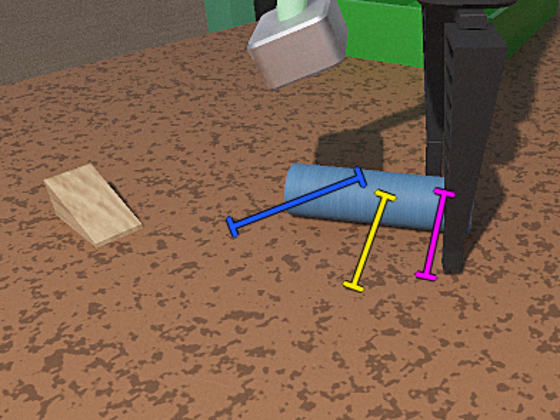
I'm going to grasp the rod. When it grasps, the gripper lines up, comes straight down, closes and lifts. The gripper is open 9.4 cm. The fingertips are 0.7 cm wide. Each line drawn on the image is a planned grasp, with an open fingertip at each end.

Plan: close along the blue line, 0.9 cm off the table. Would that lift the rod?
No
